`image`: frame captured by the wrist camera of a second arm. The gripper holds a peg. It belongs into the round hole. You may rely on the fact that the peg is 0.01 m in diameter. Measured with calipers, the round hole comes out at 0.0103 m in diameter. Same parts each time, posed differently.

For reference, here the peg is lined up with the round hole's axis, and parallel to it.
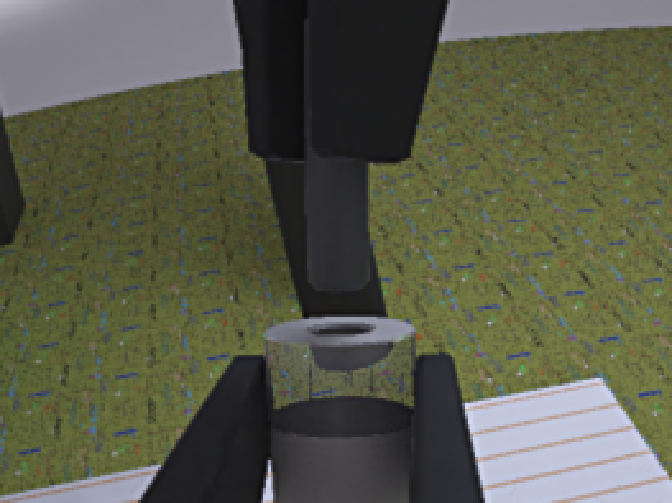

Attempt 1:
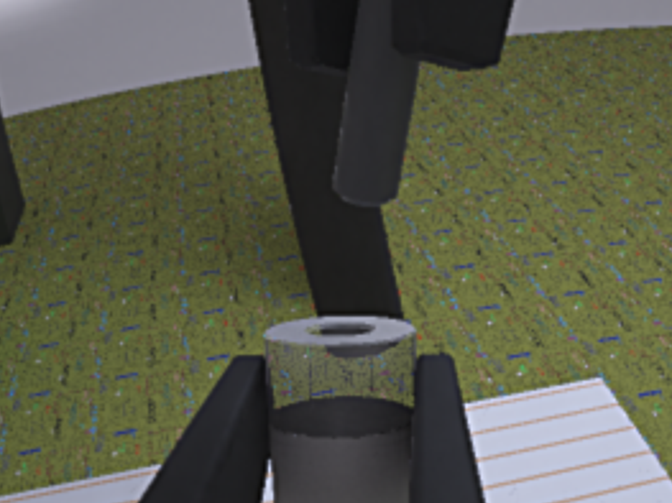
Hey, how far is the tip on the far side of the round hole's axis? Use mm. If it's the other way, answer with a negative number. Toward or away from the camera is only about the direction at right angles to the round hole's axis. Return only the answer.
-5

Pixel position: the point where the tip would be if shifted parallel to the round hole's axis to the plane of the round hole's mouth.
(366,334)

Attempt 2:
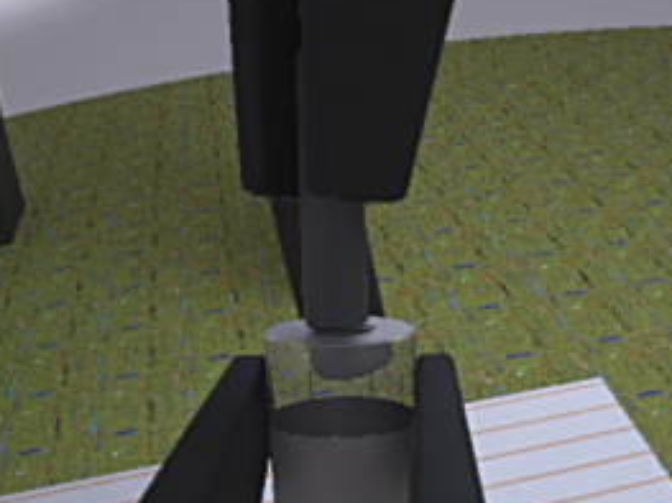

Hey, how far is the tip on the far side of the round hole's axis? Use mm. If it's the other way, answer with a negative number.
-4

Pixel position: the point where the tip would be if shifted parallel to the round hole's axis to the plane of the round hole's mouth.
(337,334)

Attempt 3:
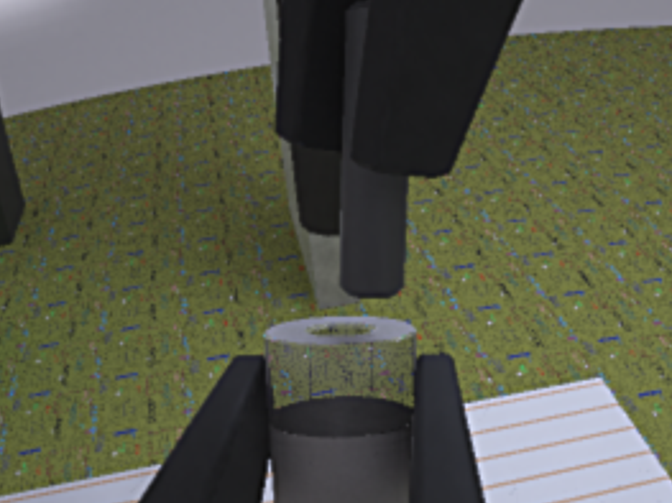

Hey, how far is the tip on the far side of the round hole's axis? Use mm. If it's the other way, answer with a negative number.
-6

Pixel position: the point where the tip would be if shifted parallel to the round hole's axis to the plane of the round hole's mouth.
(372,336)

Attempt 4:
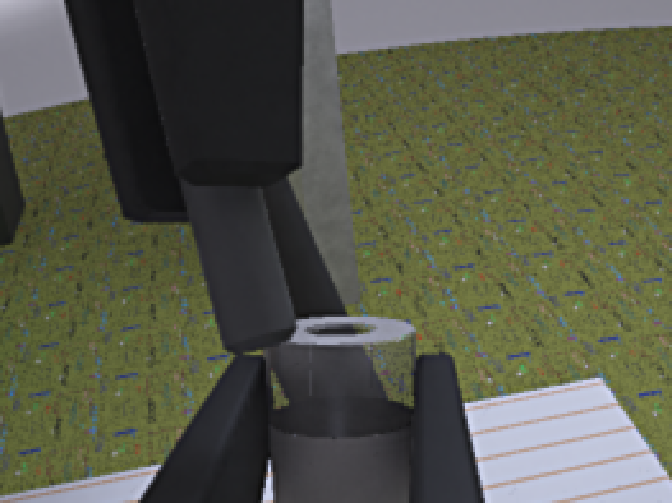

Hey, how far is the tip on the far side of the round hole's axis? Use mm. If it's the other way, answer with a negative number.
-29

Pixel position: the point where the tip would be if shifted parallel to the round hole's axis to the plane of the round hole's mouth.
(264,374)
